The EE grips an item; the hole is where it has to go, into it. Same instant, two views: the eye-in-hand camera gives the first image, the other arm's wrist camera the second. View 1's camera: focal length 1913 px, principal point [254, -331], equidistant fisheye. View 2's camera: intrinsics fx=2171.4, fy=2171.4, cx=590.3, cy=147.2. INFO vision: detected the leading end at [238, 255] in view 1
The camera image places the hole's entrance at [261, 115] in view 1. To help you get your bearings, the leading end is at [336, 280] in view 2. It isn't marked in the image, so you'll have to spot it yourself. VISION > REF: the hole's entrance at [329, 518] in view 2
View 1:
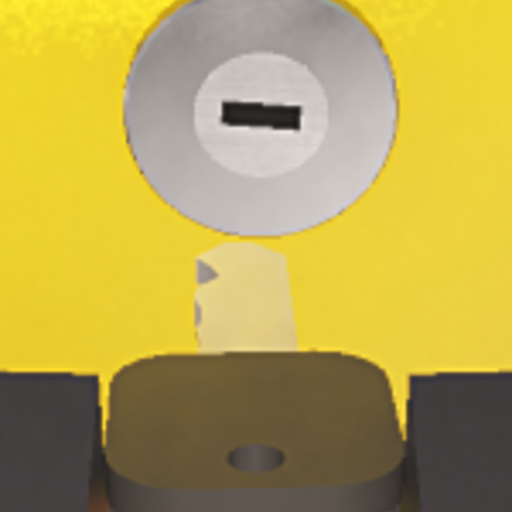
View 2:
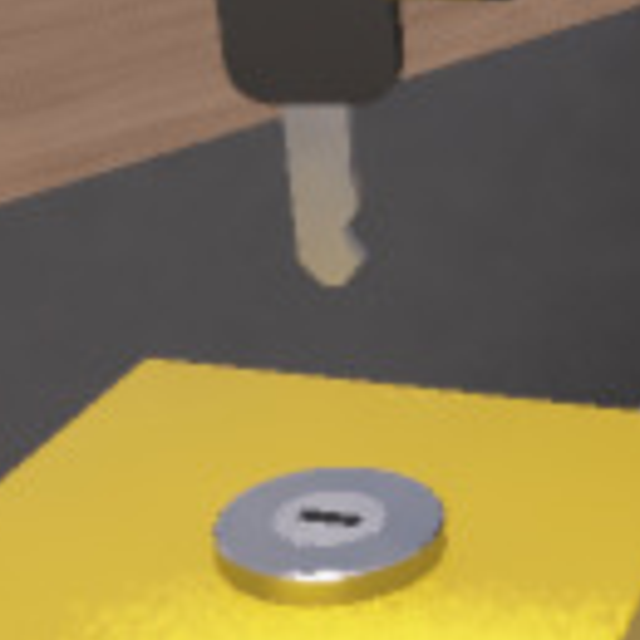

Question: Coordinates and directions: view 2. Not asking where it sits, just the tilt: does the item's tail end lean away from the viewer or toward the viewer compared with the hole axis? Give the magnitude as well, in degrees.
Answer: toward, 1°
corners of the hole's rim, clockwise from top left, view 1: [222, 99], [302, 106], [299, 130], [220, 124]
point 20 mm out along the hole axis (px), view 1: [264, 192]
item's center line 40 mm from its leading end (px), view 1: [256, 482]
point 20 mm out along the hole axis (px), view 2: [319, 371]
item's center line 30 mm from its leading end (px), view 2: [312, 42]
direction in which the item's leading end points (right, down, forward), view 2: [0.05, 0.94, 0.34]
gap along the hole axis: 31.6 mm
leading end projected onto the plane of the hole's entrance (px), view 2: [351, 515]
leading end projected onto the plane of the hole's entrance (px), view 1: [236, 125]
